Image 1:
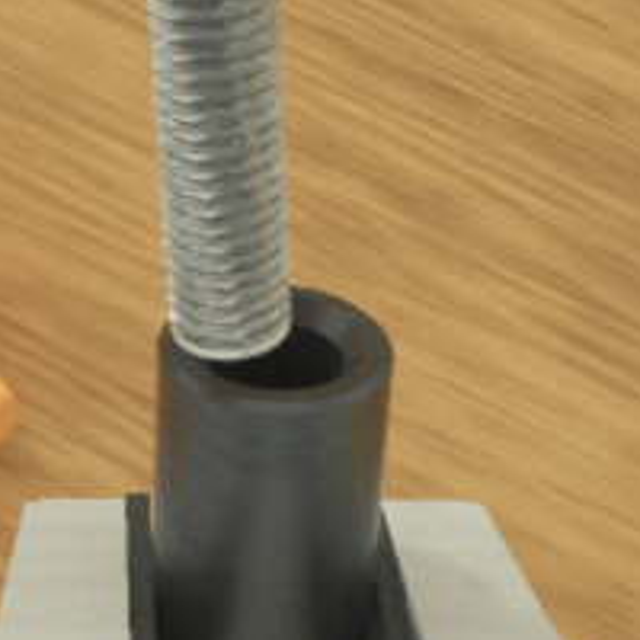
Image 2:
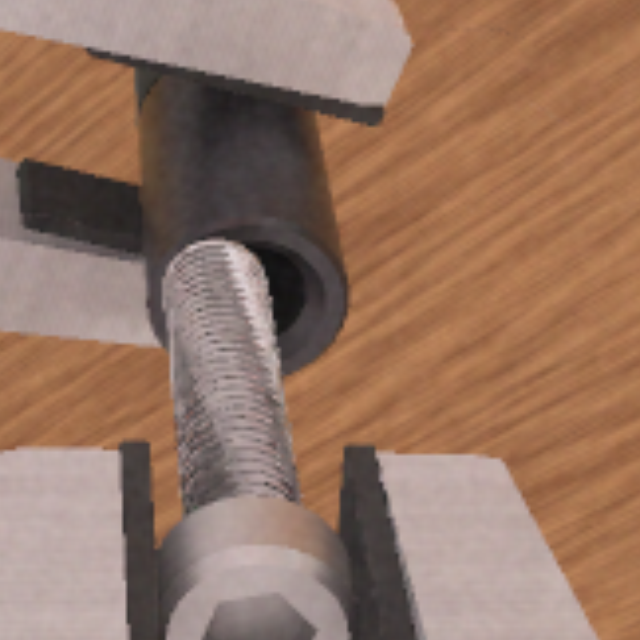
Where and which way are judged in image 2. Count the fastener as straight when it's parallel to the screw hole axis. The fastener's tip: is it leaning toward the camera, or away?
away
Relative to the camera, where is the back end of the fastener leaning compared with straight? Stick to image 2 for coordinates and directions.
Toward the camera
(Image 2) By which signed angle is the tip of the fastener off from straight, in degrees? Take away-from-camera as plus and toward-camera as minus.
+5°
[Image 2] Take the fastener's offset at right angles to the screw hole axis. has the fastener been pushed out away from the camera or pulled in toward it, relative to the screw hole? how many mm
pulled in toward the camera, 4 mm
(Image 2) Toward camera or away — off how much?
4 mm toward the camera.
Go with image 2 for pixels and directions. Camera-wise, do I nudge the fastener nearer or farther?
farther
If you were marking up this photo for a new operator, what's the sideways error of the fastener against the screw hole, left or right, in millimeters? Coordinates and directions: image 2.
Left, 2 mm
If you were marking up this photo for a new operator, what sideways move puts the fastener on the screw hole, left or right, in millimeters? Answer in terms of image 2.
Right, 2 mm
